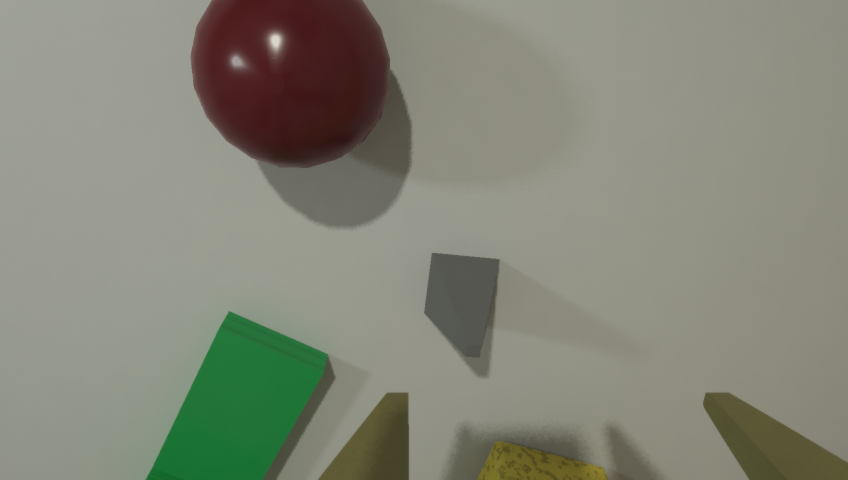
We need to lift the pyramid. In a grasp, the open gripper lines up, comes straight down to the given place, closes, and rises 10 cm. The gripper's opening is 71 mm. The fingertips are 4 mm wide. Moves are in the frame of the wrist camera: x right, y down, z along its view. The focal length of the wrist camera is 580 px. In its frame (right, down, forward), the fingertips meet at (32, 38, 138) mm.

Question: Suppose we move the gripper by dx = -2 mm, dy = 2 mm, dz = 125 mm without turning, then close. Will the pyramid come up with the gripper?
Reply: Yes.

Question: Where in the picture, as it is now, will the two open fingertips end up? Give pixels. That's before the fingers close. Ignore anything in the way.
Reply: (410, 327) and (566, 327)

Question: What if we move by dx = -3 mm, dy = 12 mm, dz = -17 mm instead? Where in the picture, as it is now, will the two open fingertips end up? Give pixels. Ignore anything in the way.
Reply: (392, 475) and (729, 474)

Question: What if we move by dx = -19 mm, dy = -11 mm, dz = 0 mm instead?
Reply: (327, 350) and (624, 351)
